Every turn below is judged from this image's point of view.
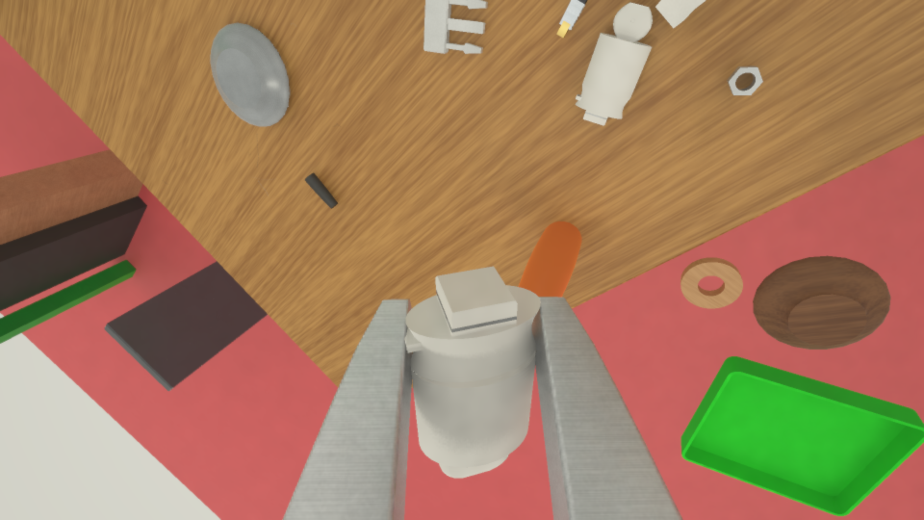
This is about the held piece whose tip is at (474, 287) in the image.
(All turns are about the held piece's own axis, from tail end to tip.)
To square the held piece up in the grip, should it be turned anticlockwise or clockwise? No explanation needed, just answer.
Clockwise
